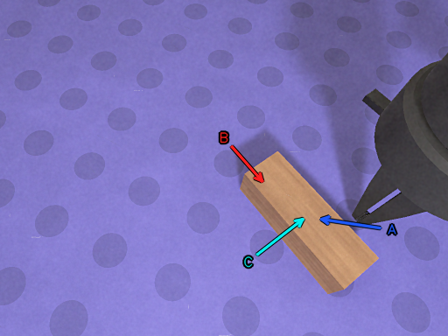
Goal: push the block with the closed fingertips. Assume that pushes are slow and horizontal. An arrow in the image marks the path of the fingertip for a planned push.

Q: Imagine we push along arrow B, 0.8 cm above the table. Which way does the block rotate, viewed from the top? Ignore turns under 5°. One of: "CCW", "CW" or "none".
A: none
